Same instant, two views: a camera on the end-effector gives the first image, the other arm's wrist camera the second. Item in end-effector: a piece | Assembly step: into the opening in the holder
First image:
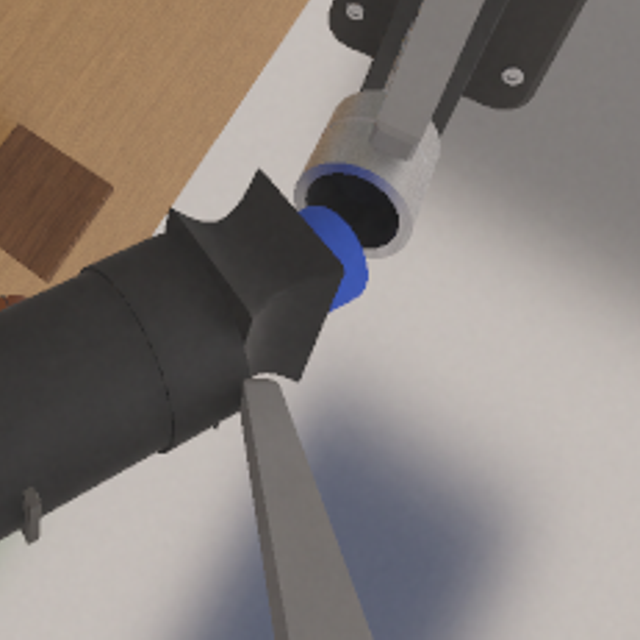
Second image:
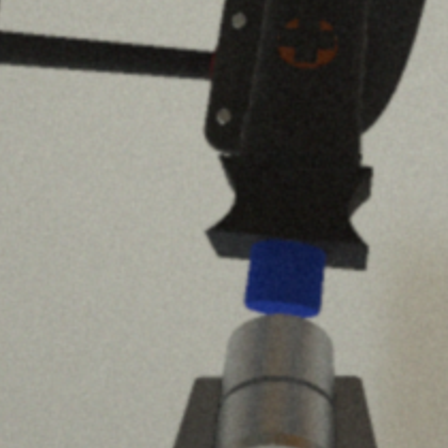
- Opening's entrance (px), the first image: [351, 211]
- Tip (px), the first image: [334, 249]
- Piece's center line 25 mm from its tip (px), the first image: [210, 312]
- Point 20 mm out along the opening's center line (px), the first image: [315, 292]
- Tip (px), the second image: [281, 310]
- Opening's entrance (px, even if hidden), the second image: [280, 352]
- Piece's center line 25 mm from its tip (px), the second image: [295, 191]
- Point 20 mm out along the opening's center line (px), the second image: [283, 272]
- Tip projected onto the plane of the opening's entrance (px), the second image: [280, 352]
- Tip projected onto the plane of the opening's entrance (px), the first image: [351, 211]

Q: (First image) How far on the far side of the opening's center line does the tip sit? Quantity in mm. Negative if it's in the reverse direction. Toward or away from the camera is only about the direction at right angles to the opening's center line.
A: 0.0

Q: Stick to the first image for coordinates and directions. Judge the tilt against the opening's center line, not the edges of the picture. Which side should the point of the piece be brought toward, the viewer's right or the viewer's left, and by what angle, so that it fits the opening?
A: The viewer's left, 31°

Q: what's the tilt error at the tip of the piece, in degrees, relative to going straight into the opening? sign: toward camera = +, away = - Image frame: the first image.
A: +7°

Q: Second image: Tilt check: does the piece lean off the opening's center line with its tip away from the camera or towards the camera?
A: Away
